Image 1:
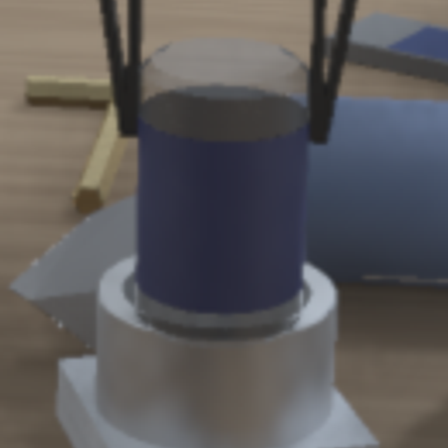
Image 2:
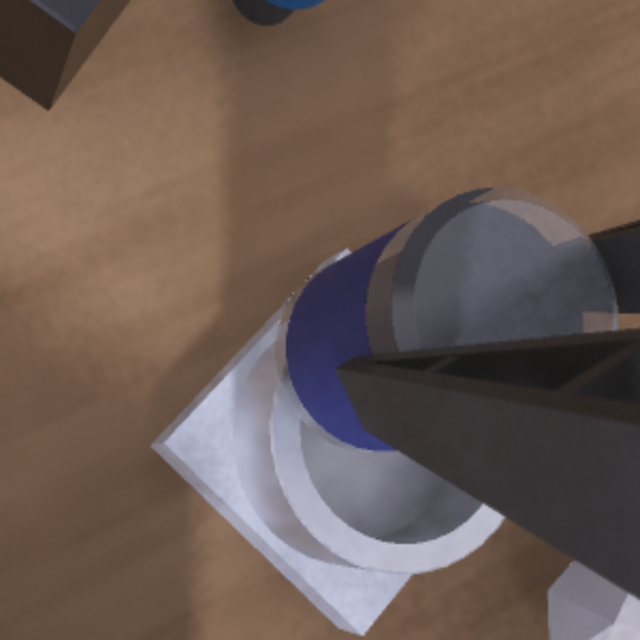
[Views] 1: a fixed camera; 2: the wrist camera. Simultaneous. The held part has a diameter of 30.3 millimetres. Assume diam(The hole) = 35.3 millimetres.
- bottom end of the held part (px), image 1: x=218, y=318
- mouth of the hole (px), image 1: x=216, y=289
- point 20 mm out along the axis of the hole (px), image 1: x=219, y=188
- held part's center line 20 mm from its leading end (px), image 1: x=221, y=214
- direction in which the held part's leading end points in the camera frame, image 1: [-0.02, 0.97, 0.24]
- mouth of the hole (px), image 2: x=405, y=431
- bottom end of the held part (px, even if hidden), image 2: x=363, y=356
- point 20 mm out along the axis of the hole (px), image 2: x=461, y=424
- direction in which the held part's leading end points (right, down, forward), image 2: [-0.31, 0.13, 0.94]
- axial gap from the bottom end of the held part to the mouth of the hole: 0.0001 m
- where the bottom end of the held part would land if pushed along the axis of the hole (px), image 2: x=363, y=356
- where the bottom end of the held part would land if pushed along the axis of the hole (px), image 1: x=217, y=319

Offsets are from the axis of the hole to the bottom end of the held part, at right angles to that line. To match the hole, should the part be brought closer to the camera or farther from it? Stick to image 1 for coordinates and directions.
Farther

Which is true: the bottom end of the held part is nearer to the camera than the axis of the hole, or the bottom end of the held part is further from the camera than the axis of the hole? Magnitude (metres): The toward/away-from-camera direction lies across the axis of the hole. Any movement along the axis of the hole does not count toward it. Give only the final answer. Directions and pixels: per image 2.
nearer, 0.0043 m
